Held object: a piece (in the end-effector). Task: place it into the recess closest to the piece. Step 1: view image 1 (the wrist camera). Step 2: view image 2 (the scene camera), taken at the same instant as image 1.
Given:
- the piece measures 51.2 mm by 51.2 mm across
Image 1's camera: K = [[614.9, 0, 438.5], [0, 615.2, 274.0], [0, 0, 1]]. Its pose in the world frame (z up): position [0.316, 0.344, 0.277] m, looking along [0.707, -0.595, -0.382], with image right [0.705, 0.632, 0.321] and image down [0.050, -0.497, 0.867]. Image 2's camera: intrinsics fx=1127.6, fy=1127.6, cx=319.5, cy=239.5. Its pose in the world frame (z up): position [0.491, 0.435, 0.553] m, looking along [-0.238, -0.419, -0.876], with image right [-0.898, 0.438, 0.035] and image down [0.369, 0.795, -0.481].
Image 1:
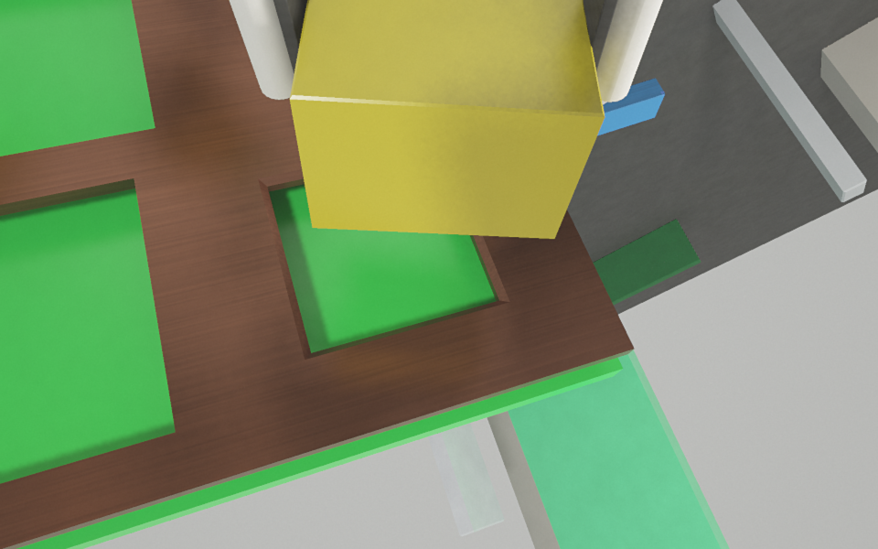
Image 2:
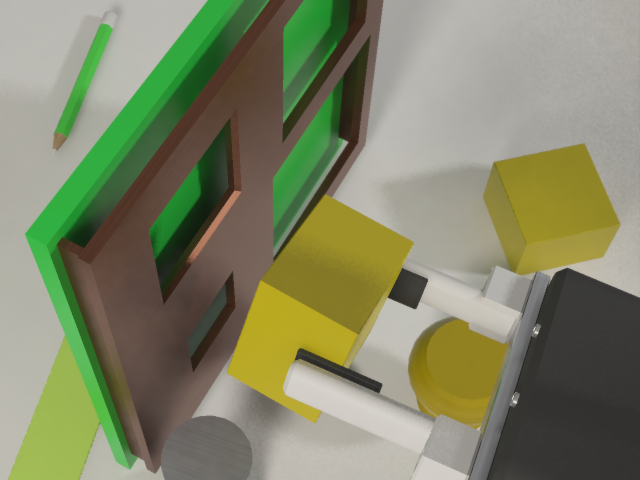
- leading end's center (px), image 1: (435, 144)
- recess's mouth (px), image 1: (380, 238)
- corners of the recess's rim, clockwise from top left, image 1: (266, 182), (439, 146), (500, 297), (310, 350)
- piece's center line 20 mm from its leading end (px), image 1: (442, 76)
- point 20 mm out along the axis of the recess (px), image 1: (382, 200)
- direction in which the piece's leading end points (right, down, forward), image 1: [-0.07, 0.51, 0.85]
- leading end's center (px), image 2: (275, 283)
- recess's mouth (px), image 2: (199, 209)
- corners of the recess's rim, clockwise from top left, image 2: (234, 114), (238, 192), (166, 298), (152, 228)
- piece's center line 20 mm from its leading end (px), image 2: (324, 310)
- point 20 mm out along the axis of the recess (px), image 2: (246, 232)
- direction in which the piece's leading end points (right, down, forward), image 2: [-0.87, -0.48, 0.12]
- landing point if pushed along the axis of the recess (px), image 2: (181, 235)
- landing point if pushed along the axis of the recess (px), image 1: (421, 228)

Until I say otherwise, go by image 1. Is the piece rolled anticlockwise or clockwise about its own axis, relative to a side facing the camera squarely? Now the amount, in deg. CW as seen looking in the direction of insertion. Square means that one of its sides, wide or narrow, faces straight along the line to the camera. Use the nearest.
4° anticlockwise

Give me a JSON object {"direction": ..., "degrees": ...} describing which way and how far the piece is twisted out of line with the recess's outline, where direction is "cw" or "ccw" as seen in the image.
{"direction": "cw", "degrees": 20}

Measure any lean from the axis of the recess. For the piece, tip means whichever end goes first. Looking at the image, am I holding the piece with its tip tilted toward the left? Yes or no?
No

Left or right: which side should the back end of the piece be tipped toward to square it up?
Right

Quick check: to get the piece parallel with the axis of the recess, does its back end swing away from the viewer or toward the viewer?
toward

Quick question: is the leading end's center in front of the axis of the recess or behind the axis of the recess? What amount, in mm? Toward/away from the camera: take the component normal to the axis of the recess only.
5.0 mm behind
